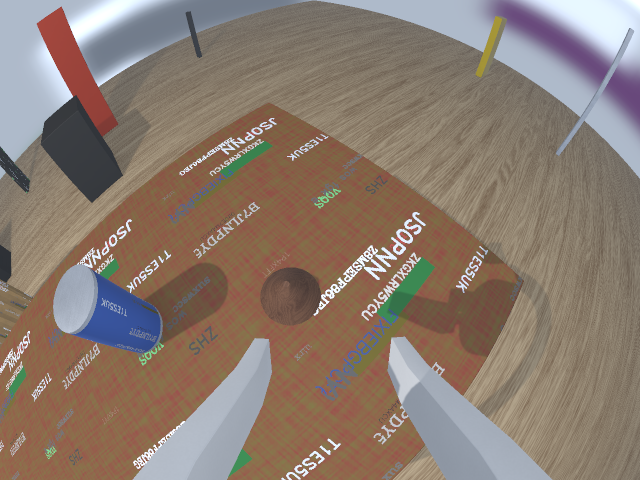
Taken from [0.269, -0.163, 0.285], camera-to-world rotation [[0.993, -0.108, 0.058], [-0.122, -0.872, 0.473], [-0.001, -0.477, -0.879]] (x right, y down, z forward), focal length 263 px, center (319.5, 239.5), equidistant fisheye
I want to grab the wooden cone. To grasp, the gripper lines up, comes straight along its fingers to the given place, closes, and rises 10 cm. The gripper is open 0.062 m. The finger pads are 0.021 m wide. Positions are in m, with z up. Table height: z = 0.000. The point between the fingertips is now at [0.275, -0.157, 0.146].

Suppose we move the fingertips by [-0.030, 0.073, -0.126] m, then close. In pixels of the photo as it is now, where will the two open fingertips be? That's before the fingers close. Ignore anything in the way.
[259, 296] and [318, 297]

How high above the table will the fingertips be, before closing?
0.020 m

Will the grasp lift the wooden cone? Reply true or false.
false

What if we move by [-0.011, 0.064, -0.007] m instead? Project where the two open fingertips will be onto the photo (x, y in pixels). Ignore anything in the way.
[249, 253] and [348, 253]

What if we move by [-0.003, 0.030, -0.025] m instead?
[268, 313] and [366, 313]

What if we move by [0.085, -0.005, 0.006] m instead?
[432, 339] and [518, 325]

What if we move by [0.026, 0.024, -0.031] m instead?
[315, 319] and [408, 316]

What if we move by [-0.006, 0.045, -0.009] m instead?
[259, 282] and [362, 282]

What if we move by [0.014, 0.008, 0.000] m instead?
[296, 339] and [411, 335]

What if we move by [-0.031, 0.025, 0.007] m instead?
[209, 311] and [325, 316]

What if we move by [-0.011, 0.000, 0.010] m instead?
[245, 356] and [373, 357]
